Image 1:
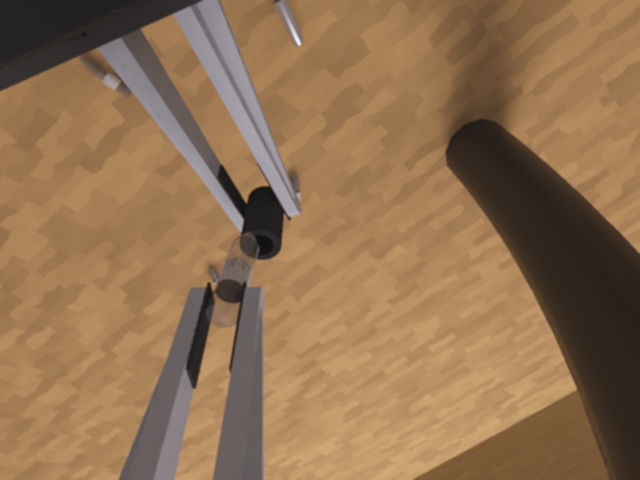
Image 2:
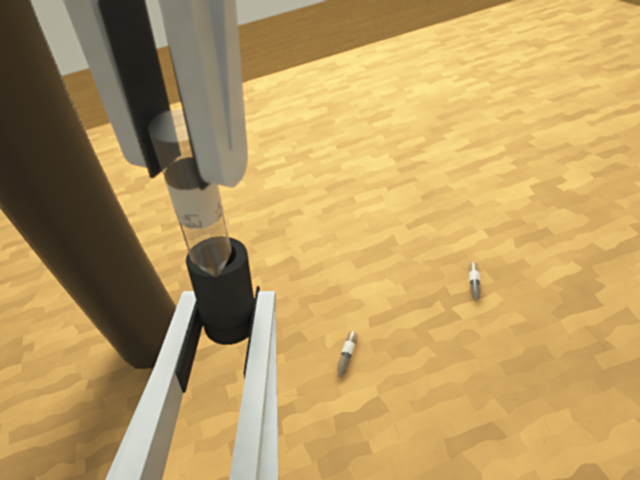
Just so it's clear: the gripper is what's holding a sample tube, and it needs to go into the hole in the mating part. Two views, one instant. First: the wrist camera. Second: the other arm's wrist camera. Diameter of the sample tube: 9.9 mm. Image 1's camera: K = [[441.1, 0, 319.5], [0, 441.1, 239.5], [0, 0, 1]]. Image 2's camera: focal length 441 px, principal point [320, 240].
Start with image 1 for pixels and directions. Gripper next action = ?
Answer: Swing the sample tube's tail end 5 degrees right and 6 degrees to the far side, pivoting on its leading end. Shift the sample tube 4.5 mm right and 5.2 mm to the far side. Then push it straight in.
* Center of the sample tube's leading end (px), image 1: [250, 234]
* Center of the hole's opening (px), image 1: [260, 245]
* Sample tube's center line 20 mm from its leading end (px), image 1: [239, 265]
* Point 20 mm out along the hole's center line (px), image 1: [255, 282]
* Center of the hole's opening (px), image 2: [216, 255]
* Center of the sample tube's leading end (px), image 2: [216, 272]
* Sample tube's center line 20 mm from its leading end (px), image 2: [202, 219]
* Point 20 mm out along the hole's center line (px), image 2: [204, 194]
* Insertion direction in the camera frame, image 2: [-0.01, 0.75, 0.67]
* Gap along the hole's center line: 0.3 mm
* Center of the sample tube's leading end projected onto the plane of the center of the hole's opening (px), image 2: [216, 273]
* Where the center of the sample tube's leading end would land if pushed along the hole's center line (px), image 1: [250, 233]

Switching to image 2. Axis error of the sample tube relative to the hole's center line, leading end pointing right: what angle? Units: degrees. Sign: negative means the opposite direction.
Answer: 1

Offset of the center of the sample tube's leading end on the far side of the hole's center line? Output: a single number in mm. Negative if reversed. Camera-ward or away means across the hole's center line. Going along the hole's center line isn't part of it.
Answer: -6.8

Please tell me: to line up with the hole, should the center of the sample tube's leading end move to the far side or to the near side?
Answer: Far side
